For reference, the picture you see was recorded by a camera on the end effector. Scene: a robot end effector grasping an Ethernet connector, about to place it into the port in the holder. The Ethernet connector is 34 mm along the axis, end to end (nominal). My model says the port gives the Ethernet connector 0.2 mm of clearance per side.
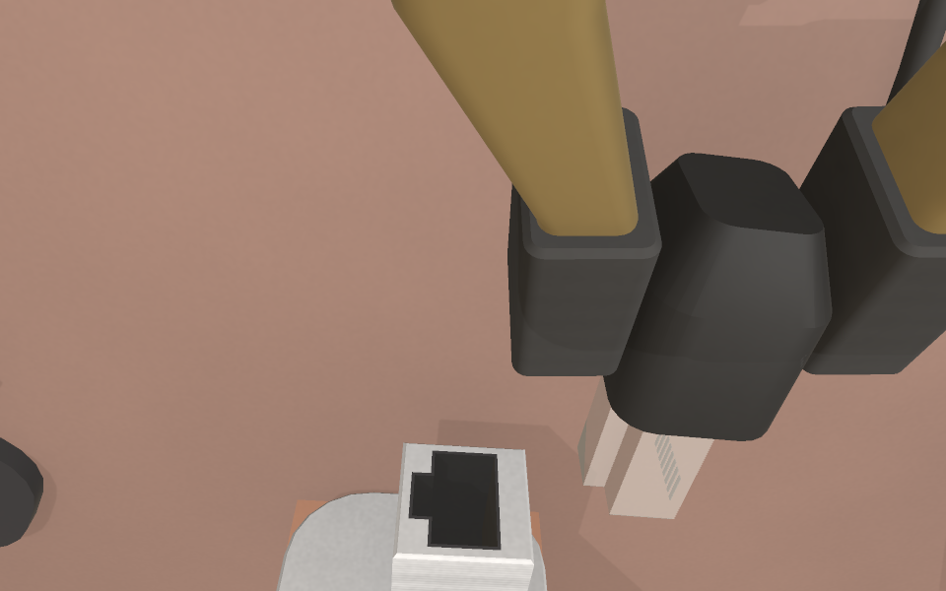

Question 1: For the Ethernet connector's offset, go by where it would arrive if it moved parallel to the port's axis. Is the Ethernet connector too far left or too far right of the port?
right

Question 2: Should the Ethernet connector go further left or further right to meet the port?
left

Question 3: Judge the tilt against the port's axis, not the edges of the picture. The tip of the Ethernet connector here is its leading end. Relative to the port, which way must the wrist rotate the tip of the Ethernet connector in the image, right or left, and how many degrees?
Right, 2 degrees

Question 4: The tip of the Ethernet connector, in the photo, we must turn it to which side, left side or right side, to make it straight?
right
